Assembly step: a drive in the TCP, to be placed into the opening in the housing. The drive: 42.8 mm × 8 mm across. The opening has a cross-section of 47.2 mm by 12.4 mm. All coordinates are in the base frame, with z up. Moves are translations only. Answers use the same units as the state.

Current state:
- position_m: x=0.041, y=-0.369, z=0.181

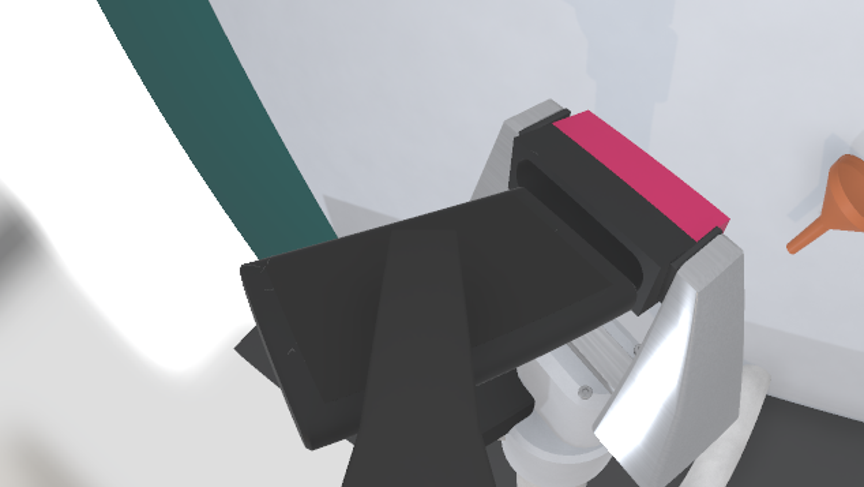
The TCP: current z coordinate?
0.181
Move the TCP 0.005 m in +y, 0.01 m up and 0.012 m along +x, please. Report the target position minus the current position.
x=0.012, y=0.005, z=0.010
